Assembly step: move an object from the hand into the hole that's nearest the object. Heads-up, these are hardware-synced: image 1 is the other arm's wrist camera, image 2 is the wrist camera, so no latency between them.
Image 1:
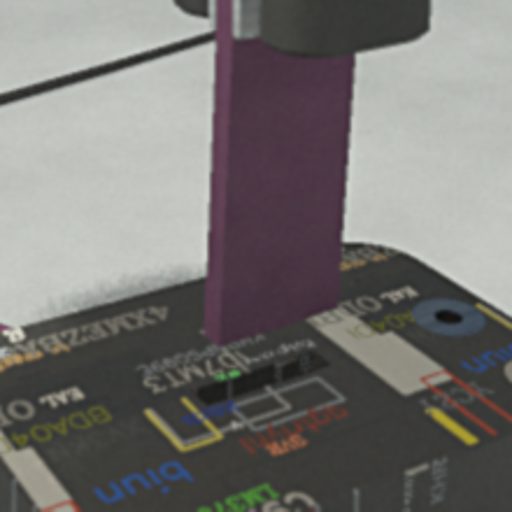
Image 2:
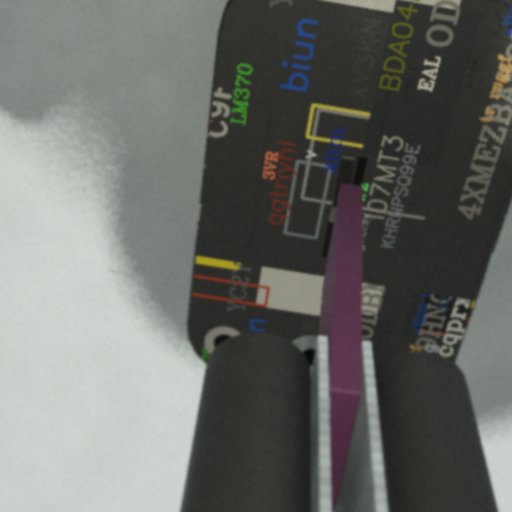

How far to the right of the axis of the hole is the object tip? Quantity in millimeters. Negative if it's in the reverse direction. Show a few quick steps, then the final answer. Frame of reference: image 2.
Tip at (341, 237), hole at (343, 209)
Gap along the axis ≈ 7.4 mm
Pushed straight in, it lands at (341, 215)
Its miss has a component of 1.8 px left
Scale that way ≈ 6.15 px/mm
Offset = 1.8 / 6.15 = 0.3 mm
=> -0.3

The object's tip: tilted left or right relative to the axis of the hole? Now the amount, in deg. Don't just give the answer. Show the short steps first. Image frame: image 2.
Tip at (341, 237)
30 mm back along its center line: (336, 352)
If it were straight, that would be at (342, 353)
The difference has a component of 6.6 px left
At about 8.02 px/mm, that's 6.6 / 8.02 = 0.8 mm
Its tail end leans asin(0.8 / 30) = 2° that way, so its tip points right
=> Right, 2°

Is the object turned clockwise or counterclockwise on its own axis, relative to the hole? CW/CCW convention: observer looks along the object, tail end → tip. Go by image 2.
Counterclockwise

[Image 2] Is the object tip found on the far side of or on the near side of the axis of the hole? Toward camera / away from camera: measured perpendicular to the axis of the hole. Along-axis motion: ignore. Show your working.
Image 2: tip at (341, 237), hole at (343, 209)
Image 1: tip at (272, 322), hole at (262, 377)
Let g be the gap along the axis, d the offset away from image 2's camera, and s the offset to the right in image 2
s ≈ -0.3 mm
In image 2 it looks 4.3 mm out along the axis: 0.45 g + 0.89 d = 4.3
In image 1 it looks 6.6 mm out along the axis: 0.85 g + 0.39 d + 0.36 s = 6.6
Solving: g = 7.4 mm, d = 1.1 mm
=> Far side
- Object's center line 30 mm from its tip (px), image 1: (284, 98)
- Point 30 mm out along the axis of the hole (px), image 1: (270, 155)
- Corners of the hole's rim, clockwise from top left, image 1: (189, 390), (313, 350), (332, 365), (206, 406)
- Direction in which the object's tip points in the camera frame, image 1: [-0.02, 0.96, 0.28]
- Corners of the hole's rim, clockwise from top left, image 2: (342, 153), (368, 157), (344, 260), (321, 257)
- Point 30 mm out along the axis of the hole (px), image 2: (344, 313)
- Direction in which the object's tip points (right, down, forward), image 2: [0.09, -0.55, 0.83]
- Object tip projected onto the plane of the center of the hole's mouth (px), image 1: (270, 375)
